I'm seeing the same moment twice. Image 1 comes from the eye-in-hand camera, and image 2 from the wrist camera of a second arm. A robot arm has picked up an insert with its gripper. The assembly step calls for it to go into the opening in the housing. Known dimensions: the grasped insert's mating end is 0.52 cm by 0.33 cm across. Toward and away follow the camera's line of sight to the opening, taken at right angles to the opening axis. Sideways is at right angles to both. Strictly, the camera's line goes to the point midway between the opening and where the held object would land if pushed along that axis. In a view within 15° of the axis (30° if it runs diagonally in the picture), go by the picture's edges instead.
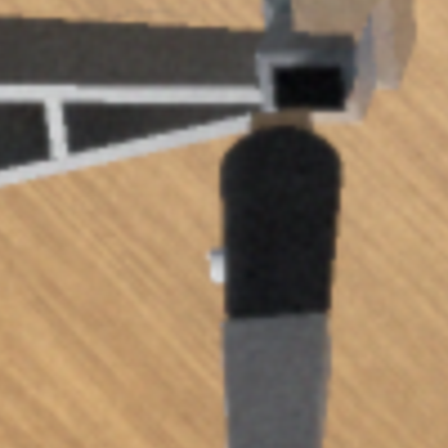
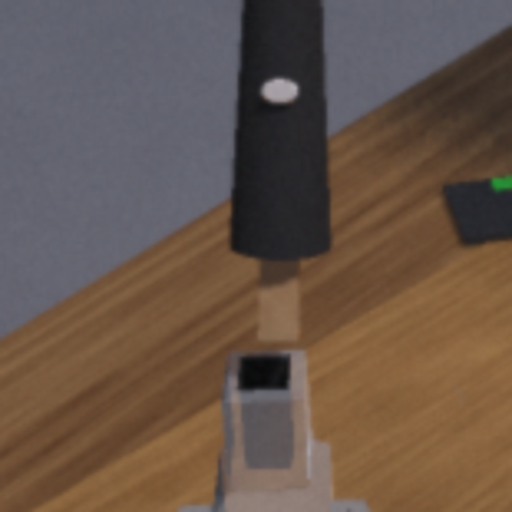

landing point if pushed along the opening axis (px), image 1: [292, 105]
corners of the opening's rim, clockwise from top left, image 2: [242, 357], [288, 355], [286, 387], [239, 389]
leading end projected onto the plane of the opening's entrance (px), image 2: [282, 380]
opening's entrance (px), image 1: [308, 88]
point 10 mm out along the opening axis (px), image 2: [255, 263]
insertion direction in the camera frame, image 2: [0.07, 0.97, 0.25]
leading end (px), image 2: [279, 333]
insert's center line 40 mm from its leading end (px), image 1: [274, 407]
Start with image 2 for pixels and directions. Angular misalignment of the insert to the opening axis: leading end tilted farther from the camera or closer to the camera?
closer
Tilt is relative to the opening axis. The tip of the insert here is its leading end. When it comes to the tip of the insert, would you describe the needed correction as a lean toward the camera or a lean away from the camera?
Away
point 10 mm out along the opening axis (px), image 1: [286, 139]
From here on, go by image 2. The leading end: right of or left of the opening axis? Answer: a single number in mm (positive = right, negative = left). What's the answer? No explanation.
1.5
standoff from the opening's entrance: 4.3 mm
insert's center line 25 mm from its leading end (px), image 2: [282, 36]
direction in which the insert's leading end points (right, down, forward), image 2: [-0.01, 1.00, 0.08]
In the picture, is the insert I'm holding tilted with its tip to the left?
Yes
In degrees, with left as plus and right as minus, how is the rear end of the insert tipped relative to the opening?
-4.8°
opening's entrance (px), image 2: [264, 372]
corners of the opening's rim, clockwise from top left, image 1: [272, 67], [339, 67], [344, 109], [277, 109]
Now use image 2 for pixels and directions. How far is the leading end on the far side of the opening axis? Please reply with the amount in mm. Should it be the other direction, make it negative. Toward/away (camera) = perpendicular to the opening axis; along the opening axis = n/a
-1.7
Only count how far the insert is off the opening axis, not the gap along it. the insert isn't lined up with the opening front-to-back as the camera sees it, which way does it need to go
back, away from the camera
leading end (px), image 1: [282, 127]
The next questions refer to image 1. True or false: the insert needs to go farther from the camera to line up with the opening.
False
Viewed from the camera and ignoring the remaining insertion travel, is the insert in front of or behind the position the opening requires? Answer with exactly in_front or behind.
behind
